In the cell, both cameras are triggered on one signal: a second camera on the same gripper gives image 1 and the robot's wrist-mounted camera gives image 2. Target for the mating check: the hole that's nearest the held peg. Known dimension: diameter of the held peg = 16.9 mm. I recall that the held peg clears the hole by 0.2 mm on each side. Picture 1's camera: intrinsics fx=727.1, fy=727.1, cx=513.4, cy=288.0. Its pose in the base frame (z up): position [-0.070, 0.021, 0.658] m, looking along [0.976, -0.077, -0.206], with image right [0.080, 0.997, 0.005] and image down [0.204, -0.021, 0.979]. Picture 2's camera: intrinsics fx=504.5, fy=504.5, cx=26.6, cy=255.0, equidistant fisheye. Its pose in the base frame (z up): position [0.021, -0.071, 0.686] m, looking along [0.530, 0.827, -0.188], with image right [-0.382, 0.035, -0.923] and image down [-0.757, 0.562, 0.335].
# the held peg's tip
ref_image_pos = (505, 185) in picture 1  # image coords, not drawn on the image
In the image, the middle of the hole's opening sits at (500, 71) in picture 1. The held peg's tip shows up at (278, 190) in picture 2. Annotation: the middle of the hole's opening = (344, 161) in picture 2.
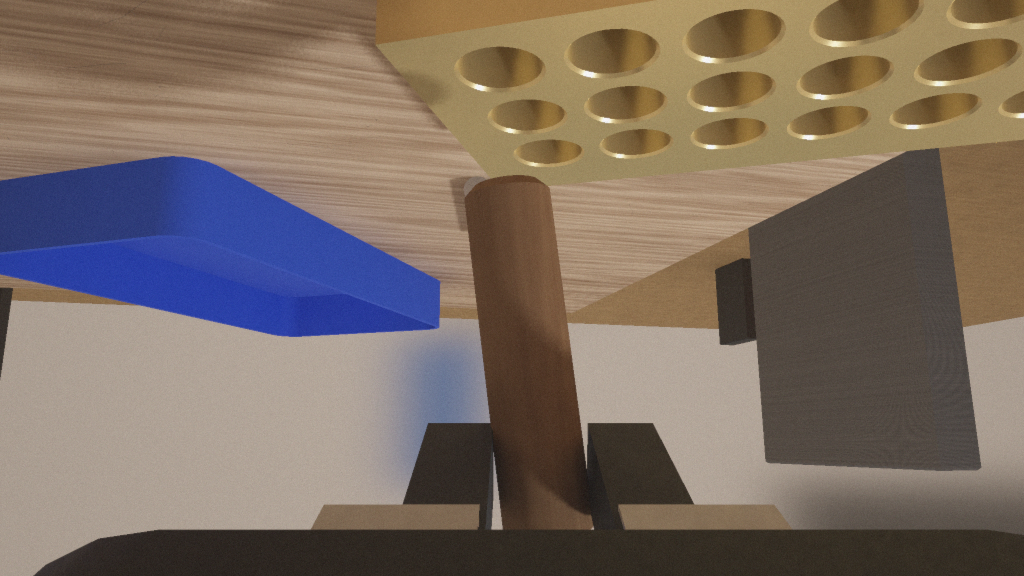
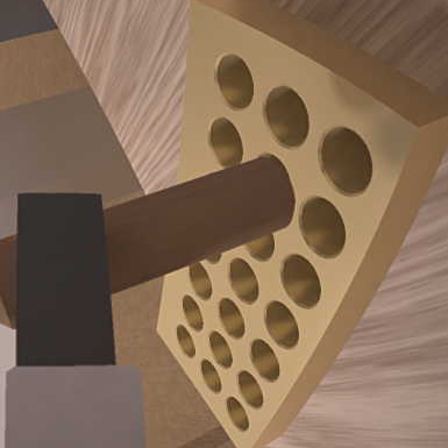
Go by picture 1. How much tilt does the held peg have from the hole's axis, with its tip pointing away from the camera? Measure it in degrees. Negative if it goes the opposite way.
-4
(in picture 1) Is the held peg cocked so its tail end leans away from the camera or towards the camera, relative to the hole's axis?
Away
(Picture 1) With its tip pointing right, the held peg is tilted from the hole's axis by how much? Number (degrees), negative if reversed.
-7
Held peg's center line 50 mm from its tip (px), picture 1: (537, 441)
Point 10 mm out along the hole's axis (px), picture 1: (500, 116)
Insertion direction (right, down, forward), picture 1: [-0.01, -0.98, 0.21]
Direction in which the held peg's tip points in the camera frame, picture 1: [-0.12, -0.98, 0.13]
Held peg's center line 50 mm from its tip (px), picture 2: (74, 263)
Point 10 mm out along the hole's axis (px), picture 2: (320, 170)
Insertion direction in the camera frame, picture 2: [0.92, -0.33, 0.19]
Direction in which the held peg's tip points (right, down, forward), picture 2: [0.94, -0.33, 0.05]
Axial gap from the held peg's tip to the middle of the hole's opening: 25 mm
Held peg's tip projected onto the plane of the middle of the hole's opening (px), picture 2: (342, 164)
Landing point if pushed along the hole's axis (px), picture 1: (505, 70)
